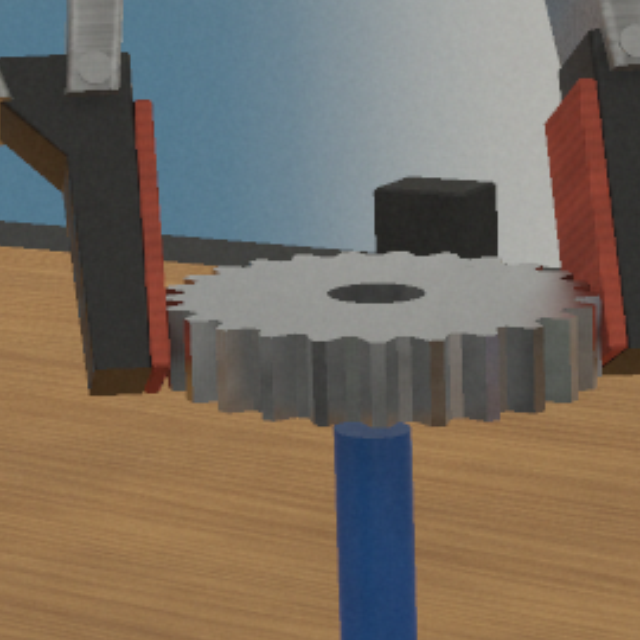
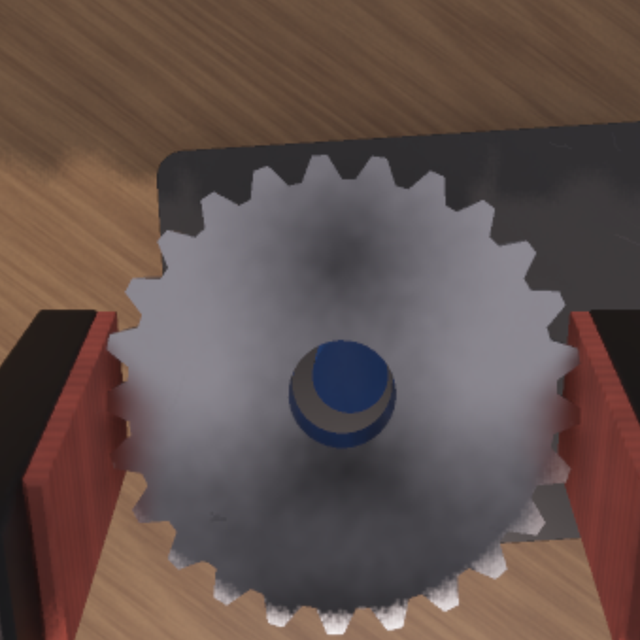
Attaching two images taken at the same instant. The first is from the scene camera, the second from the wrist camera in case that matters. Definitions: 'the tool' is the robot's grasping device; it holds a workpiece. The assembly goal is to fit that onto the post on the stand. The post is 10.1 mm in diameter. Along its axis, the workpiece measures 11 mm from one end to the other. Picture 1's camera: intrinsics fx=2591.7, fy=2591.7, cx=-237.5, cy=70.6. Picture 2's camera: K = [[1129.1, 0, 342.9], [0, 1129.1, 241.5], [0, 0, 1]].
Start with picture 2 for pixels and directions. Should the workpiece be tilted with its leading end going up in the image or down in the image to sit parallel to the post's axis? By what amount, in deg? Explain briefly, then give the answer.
Leading end at [342, 383]
10 mm back along its center line: [342, 393]
If it were straight, that would be at [342, 393]
The difference has a component of 0.0 px up in the image
At about 8.54 px/mm, that's 0.0 / 8.54 = 0.0 mm
Its rear end leans asin(0.0 / 10) = 0° that way
So: 0°
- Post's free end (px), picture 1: [372, 428]
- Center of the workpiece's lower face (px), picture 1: [378, 372]
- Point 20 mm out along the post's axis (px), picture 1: [367, 279]
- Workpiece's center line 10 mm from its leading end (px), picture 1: [376, 298]
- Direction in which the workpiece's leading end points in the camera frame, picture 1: [0.06, 0.99, 0.12]
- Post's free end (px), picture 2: [350, 375]
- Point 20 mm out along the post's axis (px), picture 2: [351, 394]
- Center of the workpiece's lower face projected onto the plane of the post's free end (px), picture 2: [342, 376]
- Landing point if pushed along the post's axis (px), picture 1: [380, 427]
